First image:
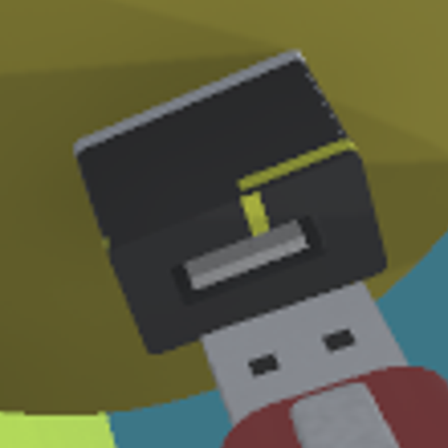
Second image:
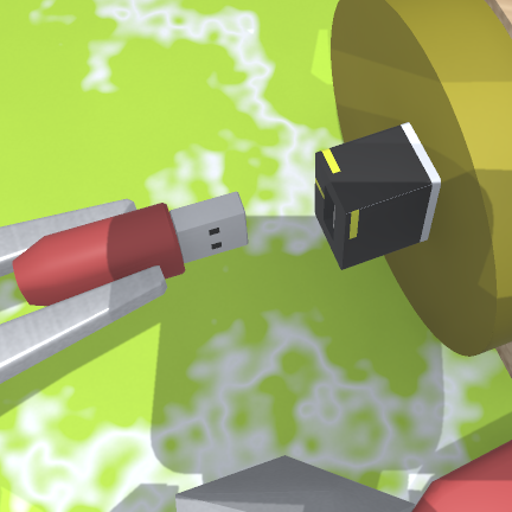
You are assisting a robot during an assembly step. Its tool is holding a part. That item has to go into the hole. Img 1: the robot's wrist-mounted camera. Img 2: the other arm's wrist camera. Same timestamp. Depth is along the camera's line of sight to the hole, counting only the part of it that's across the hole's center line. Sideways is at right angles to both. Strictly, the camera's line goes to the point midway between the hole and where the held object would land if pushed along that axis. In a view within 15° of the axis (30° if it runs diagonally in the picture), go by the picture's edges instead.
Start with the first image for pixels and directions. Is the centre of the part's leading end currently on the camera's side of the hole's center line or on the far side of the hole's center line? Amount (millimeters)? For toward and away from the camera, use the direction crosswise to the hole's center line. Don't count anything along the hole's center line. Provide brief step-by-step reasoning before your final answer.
The first image: leading end at (285, 329), hole at (248, 261)
The second image: leading end at (243, 218), hole at (329, 213)
Let g be the gap along the axis, d the offset away from the first image's camera, and s the offset to the right in the first image
s ≈ 0.5 mm
In the first image it looks 5.9 mm out along the axis: 0.65 g + 0.76 d = 5.9
In the second image it looks 14.3 mm out along the axis: 0.98 g - 0.11 d - 0.18 s = 14.3
Solving: g = 14.2 mm, d = -4.4 mm
Final answer: camera's side, 4.4 mm
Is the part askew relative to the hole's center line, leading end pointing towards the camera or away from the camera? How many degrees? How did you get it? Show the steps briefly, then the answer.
If it were straight, the part would be seen about 43° from end-on
It's seen about 41° from end-on
Its back end leans 43 - 41 = 2° towards the camera, so its leading end points away from the camera
Final answer: away, 2°
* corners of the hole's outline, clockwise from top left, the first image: (169, 268), (316, 212), (328, 253), (184, 307)
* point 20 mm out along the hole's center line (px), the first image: (318, 419)
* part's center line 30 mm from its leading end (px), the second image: (71, 268)
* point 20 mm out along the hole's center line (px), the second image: (220, 250)
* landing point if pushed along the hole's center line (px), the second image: (319, 192)
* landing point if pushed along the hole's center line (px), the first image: (237, 221)
